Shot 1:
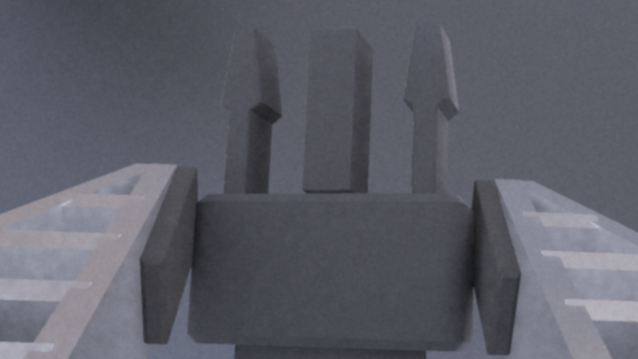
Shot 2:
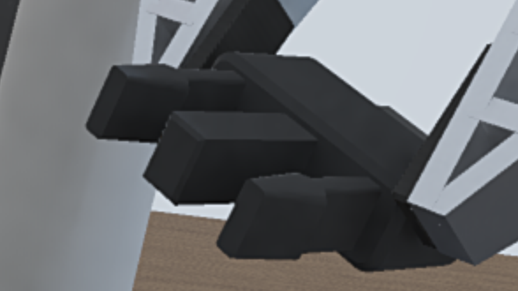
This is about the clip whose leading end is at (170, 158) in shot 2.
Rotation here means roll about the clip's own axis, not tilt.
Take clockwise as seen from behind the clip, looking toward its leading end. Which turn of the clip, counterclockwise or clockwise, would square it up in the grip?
Clockwise
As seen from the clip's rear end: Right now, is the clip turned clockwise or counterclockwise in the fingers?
Counterclockwise
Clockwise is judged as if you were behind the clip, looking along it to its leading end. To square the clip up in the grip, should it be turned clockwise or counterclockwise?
Clockwise
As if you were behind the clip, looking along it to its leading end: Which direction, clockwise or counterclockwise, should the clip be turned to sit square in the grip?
Clockwise
